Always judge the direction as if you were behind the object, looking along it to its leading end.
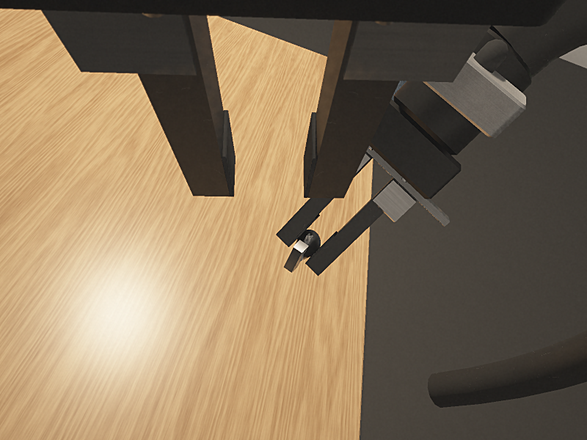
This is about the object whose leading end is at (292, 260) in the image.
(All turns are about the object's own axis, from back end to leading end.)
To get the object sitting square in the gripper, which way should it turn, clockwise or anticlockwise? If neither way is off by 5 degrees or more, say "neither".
anticlockwise
